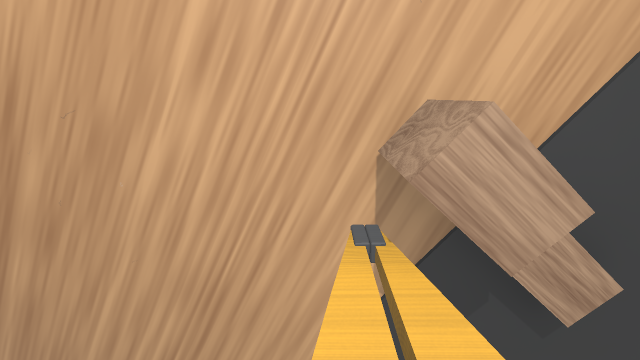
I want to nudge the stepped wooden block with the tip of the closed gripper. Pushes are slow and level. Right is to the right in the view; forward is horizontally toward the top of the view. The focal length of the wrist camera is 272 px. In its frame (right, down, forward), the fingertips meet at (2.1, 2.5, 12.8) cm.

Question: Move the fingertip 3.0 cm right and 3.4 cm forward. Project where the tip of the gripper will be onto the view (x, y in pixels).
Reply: (436, 162)

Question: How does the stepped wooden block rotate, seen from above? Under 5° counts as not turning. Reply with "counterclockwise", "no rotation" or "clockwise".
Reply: clockwise
